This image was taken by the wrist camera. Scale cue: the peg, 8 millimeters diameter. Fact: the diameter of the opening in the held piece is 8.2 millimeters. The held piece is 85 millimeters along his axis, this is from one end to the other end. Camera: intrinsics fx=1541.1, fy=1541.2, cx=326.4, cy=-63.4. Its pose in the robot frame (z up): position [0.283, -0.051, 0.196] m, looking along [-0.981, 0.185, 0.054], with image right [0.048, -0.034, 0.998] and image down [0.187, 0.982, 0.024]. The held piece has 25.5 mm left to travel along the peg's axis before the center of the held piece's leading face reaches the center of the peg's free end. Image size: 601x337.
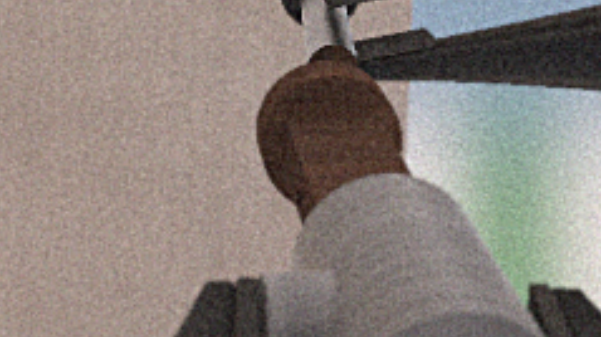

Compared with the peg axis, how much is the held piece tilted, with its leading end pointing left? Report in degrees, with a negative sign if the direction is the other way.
6

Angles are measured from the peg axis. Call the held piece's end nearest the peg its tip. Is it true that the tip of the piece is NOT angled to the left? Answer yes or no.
no

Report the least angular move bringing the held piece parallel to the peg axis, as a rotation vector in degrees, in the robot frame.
[0, 5, 1]

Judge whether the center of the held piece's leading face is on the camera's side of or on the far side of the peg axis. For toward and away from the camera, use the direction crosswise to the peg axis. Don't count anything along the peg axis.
Far side

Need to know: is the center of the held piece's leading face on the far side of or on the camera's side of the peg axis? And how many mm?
Far side, 0.7 mm

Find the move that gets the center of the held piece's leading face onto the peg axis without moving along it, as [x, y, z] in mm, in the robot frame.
[0.0, -1.1, 2.3]

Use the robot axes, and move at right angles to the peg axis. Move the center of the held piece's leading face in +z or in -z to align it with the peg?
+z

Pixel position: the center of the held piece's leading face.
(324, 126)

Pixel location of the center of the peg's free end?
(332, 69)

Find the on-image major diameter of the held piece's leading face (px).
137 px

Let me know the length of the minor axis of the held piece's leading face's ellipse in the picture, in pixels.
130 px

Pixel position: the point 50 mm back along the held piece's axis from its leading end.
(386, 265)

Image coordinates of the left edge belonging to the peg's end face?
(307, 73)

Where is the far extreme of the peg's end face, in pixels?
(336, 94)

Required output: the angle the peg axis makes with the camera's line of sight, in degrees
16°

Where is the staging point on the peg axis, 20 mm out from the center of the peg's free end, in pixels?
(338, 107)

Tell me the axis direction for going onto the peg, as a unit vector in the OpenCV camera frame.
[-0.04, -0.19, 0.98]

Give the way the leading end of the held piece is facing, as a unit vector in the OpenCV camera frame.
[-0.13, -0.18, 0.98]

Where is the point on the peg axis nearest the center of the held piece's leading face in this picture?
(340, 119)

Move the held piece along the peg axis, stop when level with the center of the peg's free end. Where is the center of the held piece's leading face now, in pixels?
(318, 76)
